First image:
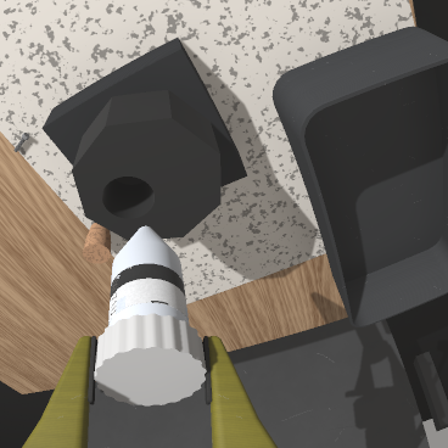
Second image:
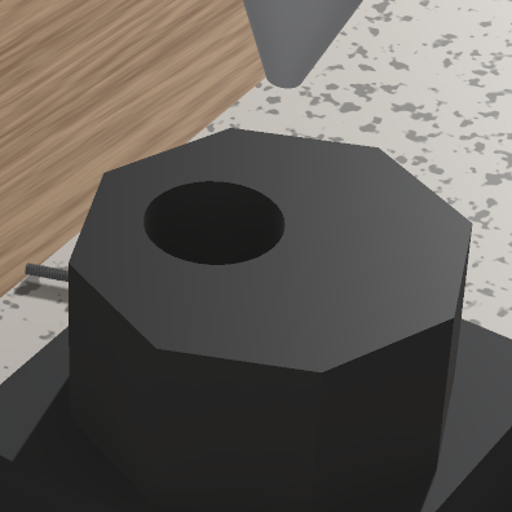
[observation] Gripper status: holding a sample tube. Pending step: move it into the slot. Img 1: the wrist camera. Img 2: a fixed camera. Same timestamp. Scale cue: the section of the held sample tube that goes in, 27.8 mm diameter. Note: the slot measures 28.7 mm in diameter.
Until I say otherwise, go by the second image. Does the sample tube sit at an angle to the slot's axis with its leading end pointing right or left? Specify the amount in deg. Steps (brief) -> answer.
Leading end at (284,78)
10 mm back along its center line: (291,33)
If it were straight, that would be at (286,33)
The difference has a component of 5.2 px right
At about 5.3 px/mm, that's 5.2 / 5.3 = 1.0 mm
Its rear end leans asin(1.0 / 10) = 6° that way, so its leading end points left
Answer: 6 degrees left
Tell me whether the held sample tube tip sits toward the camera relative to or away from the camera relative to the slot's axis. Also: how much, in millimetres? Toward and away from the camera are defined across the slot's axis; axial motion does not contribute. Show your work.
The second image: leading end at (284,78), slot at (214,222)
The first image: leading end at (145,232), slot at (128,198)
Let g be the gap along the axis, d the offset away from the second image's camera, and s the offset to the right in the second image
s ≈ 12.4 mm
In the second image it looks 27.9 mm out along the axis: 0.81 g + 0.59 d - 0.01 s = 27.9
In the first image it looks 8.9 mm across the axis (right is positive): -0.92 d + 0.4 s = 8.9
Solving: g = 37.7 mm, d = -4.3 mm
Answer: 4.3 mm toward
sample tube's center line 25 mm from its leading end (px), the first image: (146,268)
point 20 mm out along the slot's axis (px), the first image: (126,222)
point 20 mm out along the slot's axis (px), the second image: (217,139)
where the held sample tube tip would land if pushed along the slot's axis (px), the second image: (274,237)
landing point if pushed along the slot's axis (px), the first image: (146,185)
